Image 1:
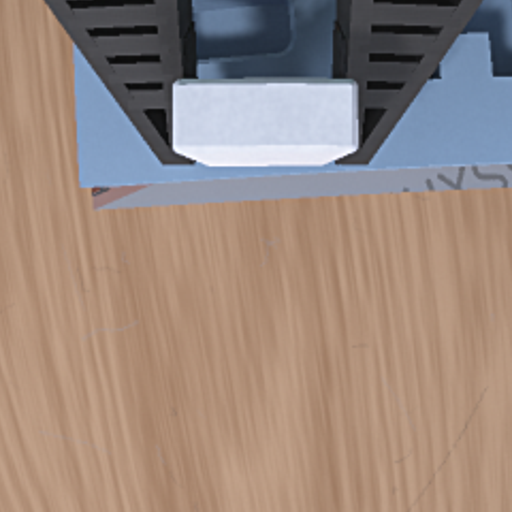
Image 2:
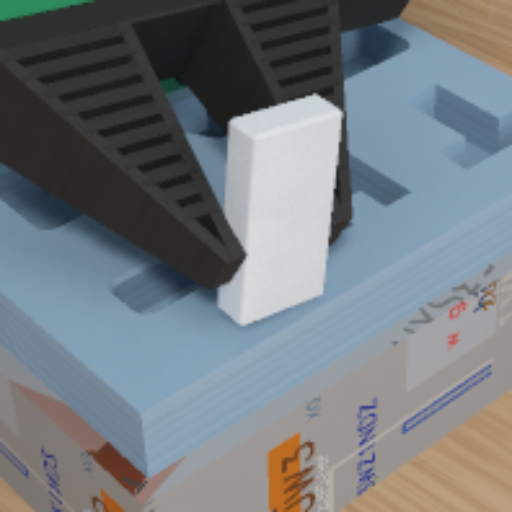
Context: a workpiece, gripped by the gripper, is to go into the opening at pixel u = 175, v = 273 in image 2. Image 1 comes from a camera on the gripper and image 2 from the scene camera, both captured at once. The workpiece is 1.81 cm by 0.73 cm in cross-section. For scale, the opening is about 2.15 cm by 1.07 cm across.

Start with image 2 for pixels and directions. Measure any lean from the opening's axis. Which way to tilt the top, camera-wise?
Toward the camera.
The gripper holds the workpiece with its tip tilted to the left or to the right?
The tip is tilted to the left.
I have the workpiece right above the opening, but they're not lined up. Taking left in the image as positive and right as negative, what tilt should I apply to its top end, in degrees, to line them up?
6°
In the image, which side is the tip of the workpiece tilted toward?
Left
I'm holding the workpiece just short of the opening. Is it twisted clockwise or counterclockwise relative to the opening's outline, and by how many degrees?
Clockwise, 3 degrees.
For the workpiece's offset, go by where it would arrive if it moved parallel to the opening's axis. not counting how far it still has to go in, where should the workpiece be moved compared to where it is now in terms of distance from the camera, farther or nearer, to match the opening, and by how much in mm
farther, 12.1 mm
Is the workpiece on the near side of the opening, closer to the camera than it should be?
Yes
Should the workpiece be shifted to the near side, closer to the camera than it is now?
No
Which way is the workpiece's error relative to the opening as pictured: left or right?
Right
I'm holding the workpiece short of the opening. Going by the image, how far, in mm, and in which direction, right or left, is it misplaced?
16.5 mm, right
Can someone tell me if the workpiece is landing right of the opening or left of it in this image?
It's landing right of it.
